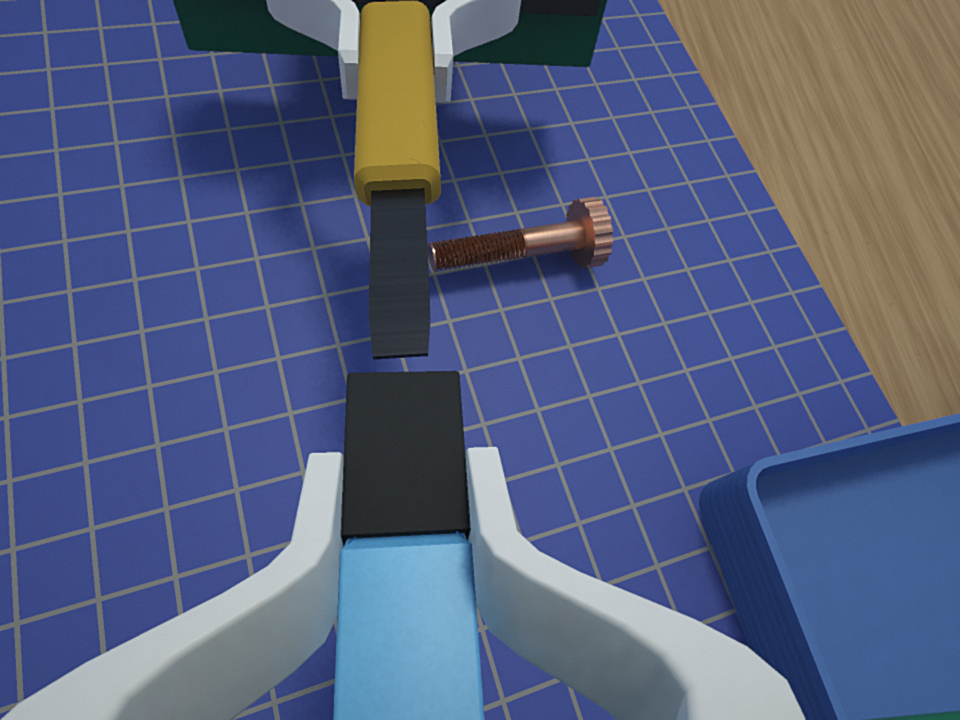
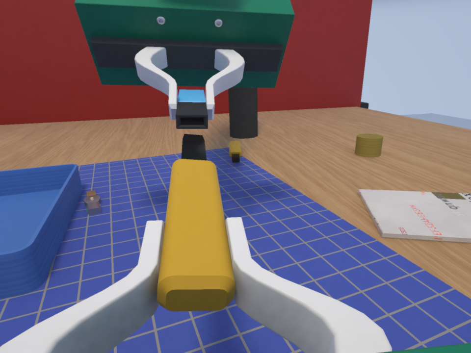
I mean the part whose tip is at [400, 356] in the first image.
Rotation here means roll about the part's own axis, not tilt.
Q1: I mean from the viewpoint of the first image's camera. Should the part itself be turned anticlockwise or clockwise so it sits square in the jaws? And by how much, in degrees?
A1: 5 deg clockwise
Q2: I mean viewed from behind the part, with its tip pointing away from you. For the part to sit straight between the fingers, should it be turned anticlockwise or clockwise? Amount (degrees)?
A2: 5 deg anticlockwise
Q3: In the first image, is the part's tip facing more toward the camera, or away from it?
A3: Toward
